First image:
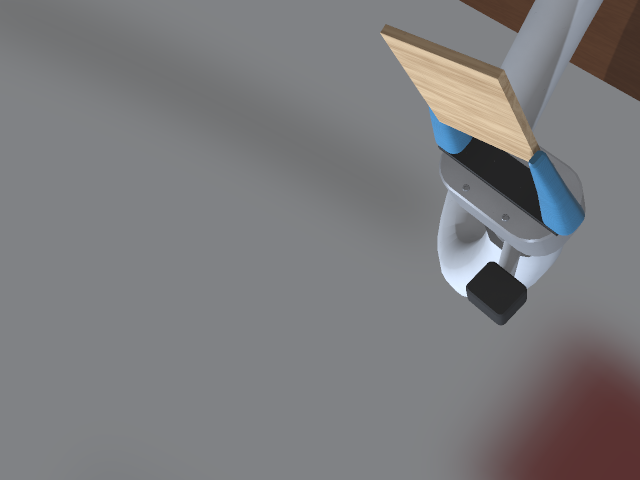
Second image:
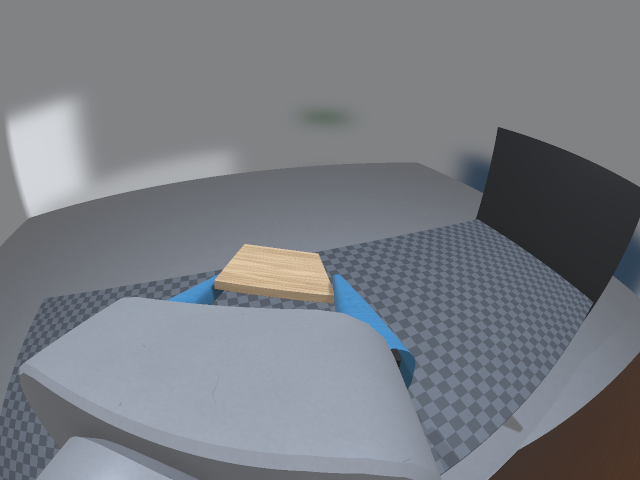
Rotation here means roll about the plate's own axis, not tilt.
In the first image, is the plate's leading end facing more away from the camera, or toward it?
Toward

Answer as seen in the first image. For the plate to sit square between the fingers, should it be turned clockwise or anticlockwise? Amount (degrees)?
Clockwise, 9°

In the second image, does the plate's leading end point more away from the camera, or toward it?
Away

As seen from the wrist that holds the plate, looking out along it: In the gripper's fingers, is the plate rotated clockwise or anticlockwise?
Clockwise
